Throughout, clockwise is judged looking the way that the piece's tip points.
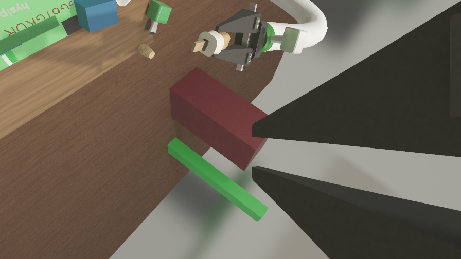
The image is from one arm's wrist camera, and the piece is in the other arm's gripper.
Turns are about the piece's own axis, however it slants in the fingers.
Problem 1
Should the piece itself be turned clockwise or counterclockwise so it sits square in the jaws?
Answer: clockwise
